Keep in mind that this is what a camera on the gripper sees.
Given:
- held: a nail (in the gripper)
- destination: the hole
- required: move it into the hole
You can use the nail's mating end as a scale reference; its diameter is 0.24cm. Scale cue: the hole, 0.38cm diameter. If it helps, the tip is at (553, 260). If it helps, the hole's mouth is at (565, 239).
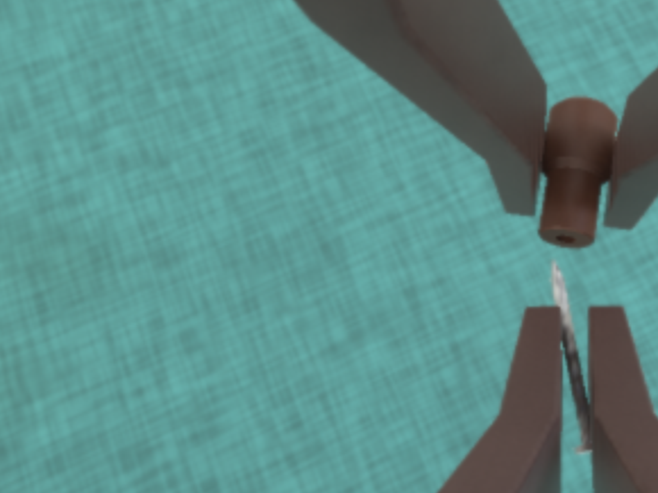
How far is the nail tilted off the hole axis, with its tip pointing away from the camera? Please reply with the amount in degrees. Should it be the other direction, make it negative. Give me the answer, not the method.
2

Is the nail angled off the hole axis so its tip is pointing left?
Yes

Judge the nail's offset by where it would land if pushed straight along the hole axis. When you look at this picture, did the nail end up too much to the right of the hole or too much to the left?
left

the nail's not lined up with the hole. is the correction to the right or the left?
to the right
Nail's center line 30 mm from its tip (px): (586, 433)
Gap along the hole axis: 5.8 mm
